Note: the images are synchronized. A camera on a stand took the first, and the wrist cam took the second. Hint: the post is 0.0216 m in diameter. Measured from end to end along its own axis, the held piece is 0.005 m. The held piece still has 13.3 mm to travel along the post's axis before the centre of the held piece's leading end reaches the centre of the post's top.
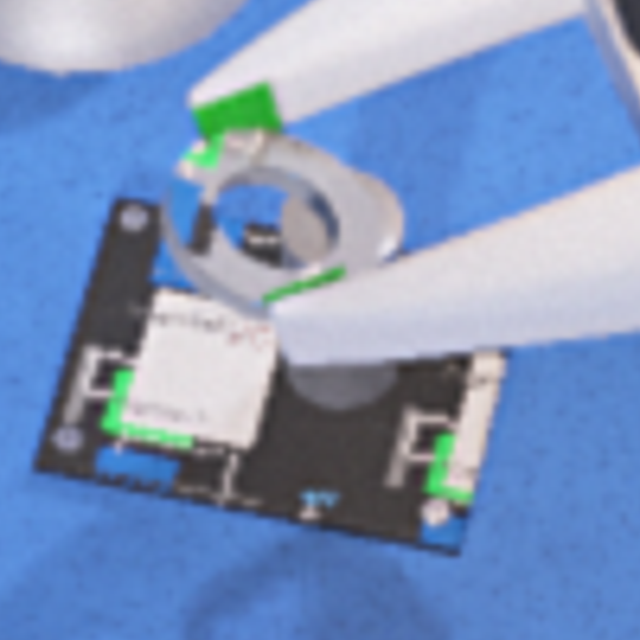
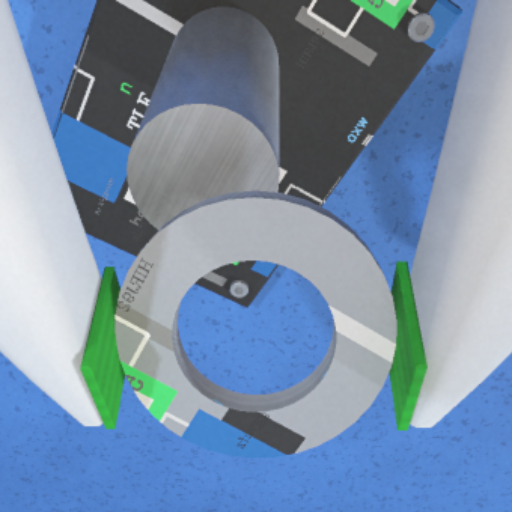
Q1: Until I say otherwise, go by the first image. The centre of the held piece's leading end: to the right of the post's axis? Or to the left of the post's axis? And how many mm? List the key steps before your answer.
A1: Leading end at [268, 236], post at [341, 220]
Gap along the axis ≈ 13.3 mm
Pushed straight on, it lands at [269, 278]
Its miss has a component of 72.9 px to the left
Scale that way ≈ 5.73 px/mm
Offset = 72.9 / 5.73 = 12.7 mm
Answer: Left, 12.7 mm
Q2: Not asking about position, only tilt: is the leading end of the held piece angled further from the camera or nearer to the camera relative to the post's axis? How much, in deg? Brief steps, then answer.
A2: Leading end at [268, 236]
10 mm back along its center line: [284, 200]
If it were straight, that would be at [266, 204]
The difference has a component of 5.1 px further from the camera
At about 5.01 px/mm, that's 5.1 / 5.01 = 1.0 mm
Its tail end leans asin(1.0 / 10) = 6° that way, so its leading end points nearer to the camera
Answer: Nearer, 6°
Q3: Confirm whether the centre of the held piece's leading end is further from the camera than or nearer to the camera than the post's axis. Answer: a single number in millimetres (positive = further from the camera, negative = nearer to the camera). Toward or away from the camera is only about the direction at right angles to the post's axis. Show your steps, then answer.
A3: The first image: leading end at [268, 236], post at [341, 220]
The second image: leading end at [254, 326], post at [202, 180]
Let g be the gap along the axis, d the offset away from the first image's camera, and s the offset to the right in the first image
s ≈ -12.7 mm
In the first image it looks -2.7 mm out along the axis: 0.55 g + 0.84 d + 0.02 s = -2.7
In the second image it looks 11.1 mm across the axis (right is positive): -1.0 d + 0.05 s = 11.1
Solving: g = 13.5 mm, d = -11.7 mm
Answer: -11.7
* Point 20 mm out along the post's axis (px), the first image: [341, 155]
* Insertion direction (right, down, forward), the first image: [-0.01, 0.43, 0.90]
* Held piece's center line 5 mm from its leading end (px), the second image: [253, 339]
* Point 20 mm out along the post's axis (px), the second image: [187, 261]
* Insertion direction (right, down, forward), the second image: [0.06, -0.69, 0.72]
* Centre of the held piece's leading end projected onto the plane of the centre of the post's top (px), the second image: [257, 271]
